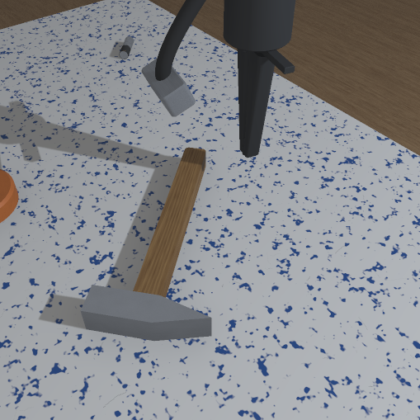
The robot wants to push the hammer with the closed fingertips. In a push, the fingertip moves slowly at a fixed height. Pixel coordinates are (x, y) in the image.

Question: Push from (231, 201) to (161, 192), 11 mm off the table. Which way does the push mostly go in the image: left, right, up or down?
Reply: left

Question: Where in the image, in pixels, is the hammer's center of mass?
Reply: (142, 301)

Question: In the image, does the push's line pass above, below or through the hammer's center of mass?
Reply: Above it

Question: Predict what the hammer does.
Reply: It slides, and turns counterclockwise by about 15° (seen from above).
